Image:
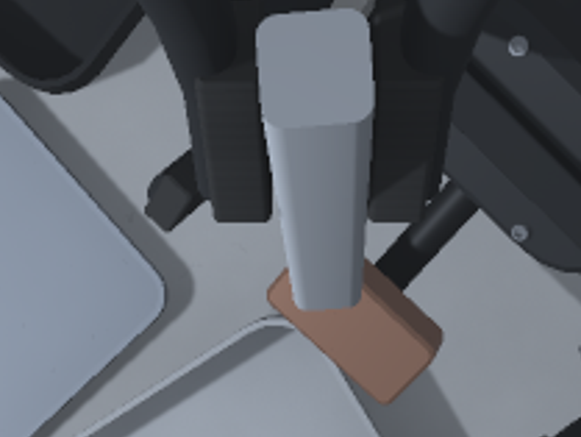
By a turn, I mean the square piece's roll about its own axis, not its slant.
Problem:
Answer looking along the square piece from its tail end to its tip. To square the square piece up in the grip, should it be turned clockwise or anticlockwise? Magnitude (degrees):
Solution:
4 degrees clockwise
